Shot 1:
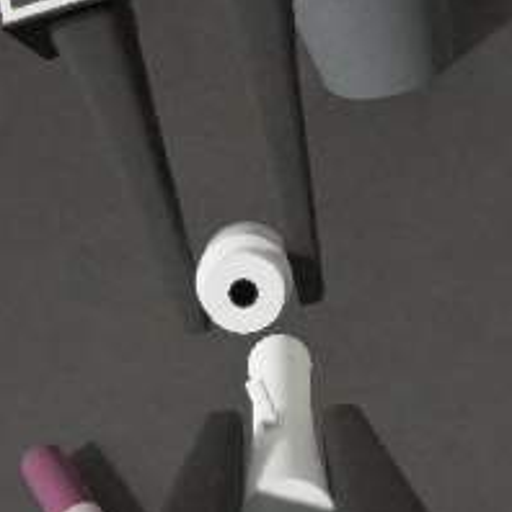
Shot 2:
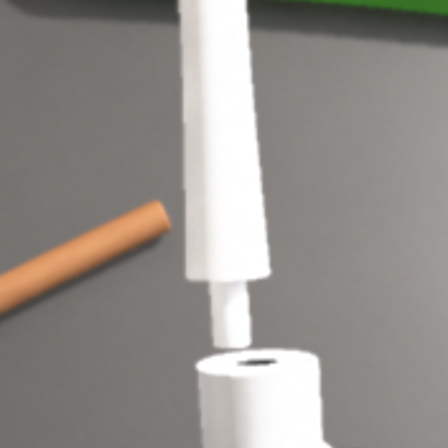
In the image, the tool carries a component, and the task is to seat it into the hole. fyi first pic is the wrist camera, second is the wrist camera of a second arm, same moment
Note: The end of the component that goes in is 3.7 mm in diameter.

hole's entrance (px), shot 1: (243, 293)
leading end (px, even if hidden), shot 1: (279, 353)
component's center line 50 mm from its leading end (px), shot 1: (285, 463)
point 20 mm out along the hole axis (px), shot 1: (240, 320)
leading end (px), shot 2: (231, 344)
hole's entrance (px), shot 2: (257, 362)
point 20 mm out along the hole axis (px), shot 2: (245, 152)
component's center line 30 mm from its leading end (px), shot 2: (214, 55)
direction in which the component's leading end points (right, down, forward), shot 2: [0.05, 0.98, 0.20]
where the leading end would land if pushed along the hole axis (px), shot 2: (231, 346)
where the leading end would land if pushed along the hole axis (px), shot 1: (279, 353)
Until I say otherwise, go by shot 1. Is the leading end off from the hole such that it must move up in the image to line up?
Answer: yes
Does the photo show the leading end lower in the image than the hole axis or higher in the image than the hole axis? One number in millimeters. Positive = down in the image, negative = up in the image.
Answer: 8.7
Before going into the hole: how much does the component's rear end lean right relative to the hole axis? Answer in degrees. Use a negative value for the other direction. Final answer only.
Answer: 0.0
